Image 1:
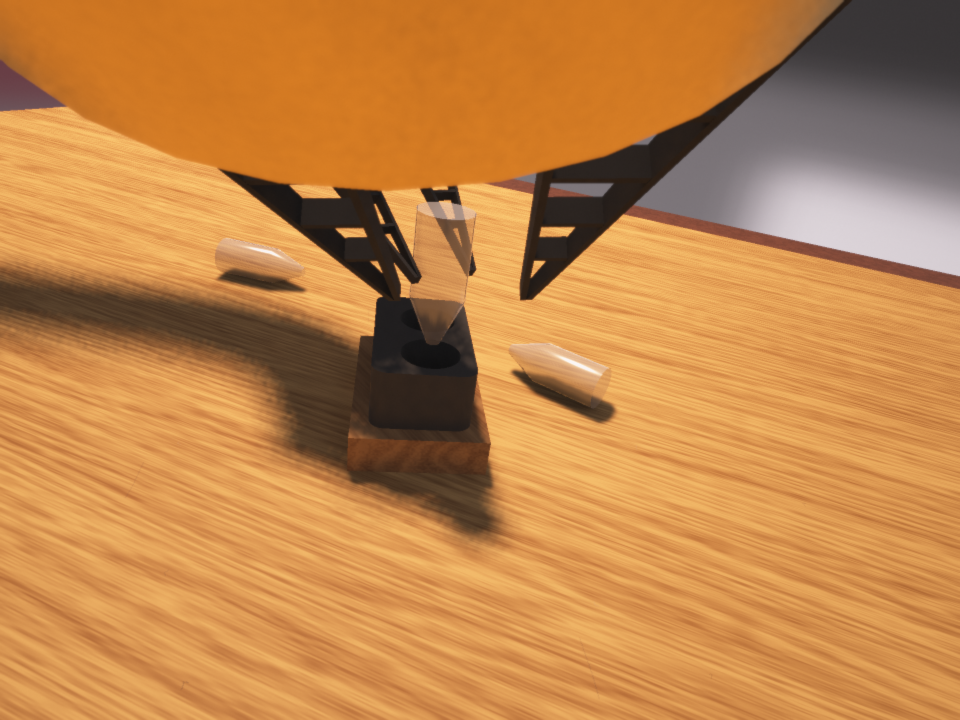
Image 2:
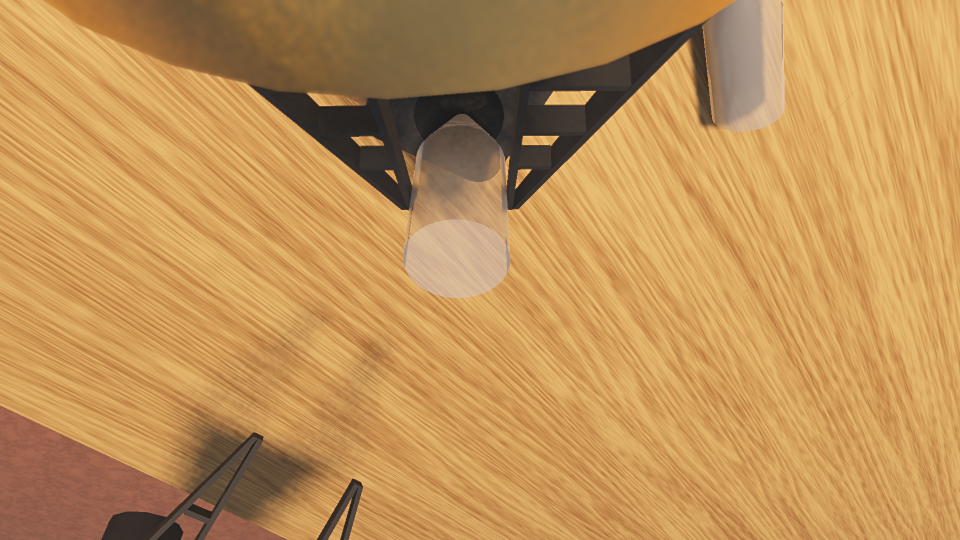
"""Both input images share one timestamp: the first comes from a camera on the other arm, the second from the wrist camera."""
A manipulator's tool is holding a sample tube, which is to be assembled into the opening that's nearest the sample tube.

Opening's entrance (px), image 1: [430, 353]
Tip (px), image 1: [432, 341]
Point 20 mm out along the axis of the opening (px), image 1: [434, 315]
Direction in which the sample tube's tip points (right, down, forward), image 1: [-0.13, 0.87, 0.48]
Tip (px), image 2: [462, 123]
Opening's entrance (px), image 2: [459, 117]
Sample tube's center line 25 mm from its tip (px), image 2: [460, 169]
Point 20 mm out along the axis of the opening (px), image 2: [457, 152]
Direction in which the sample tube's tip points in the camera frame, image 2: [0.00, -0.69, 0.72]
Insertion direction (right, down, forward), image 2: [0.00, -0.69, 0.72]
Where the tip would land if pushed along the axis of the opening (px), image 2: [462, 114]
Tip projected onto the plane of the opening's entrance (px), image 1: [431, 352]

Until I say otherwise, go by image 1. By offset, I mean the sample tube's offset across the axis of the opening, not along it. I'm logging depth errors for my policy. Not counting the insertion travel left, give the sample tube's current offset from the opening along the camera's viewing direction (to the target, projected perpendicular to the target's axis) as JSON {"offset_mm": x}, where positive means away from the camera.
{"offset_mm": 1.5}

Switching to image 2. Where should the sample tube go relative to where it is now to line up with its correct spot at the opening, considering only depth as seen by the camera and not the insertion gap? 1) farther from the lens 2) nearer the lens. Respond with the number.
1

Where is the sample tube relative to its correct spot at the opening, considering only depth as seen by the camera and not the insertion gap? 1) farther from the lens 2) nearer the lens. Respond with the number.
2
